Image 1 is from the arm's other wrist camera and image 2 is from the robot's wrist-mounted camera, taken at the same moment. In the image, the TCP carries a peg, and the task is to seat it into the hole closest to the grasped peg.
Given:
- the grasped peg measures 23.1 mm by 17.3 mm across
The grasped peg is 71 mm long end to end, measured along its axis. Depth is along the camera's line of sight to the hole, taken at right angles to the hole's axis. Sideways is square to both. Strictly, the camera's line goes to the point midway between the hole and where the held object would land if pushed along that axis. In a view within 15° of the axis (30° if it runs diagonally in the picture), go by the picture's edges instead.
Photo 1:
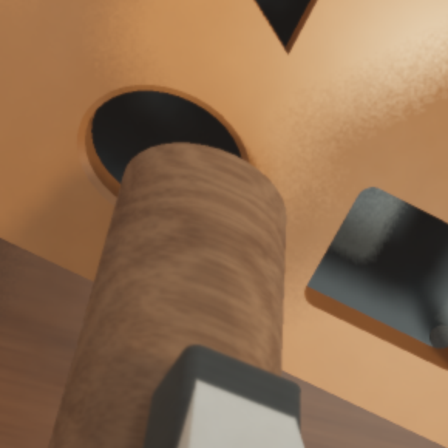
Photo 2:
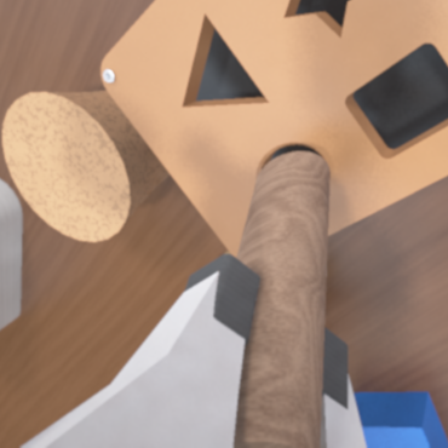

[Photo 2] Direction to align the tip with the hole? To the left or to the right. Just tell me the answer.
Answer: left
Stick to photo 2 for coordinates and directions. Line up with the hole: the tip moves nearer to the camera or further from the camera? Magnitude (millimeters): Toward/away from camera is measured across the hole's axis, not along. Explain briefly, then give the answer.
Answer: Photo 2: tip at (292, 181), hole at (291, 176)
Photo 1: tip at (205, 200), hole at (164, 158)
Let g be the gap along the axis, d the offset away from photo 2's camera, and s the offset to the right in photo 2
s ≈ 1.2 mm
In photo 2 it looks 0.6 mm out along the axis: 0.56 g + 0.83 d - 0.01 s = 0.6
In photo 1 it looks 6.8 mm across the axis (right is positive): -1.0 d = 6.8
Solving: g = 11.2 mm, d = -6.8 mm
=> further, 6.8 mm
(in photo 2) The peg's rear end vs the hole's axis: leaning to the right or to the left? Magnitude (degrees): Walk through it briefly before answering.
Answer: Tip at (292, 181)
50 mm back along its center line: (268, 345)
If it were straight, that would be at (185, 292)
The difference has a component of 97.3 px to the right
At about 5.44 px/mm, that's 97.3 / 5.44 = 17.9 mm
Its rear end leans asin(17.9 / 50) = 21° that way, so its tip points to the left
=> right, 21°
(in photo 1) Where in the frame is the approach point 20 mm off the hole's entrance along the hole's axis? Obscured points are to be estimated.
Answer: (153, 198)
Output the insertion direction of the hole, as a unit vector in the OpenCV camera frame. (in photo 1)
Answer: [-0.02, -0.24, 0.97]
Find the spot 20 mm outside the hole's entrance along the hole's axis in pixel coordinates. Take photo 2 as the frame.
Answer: (261, 206)
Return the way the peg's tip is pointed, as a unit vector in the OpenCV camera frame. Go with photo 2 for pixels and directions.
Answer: [0.05, -0.57, 0.82]
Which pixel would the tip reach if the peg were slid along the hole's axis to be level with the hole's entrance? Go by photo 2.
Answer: (307, 165)
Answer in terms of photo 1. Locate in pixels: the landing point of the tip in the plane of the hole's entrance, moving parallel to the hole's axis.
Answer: (207, 178)
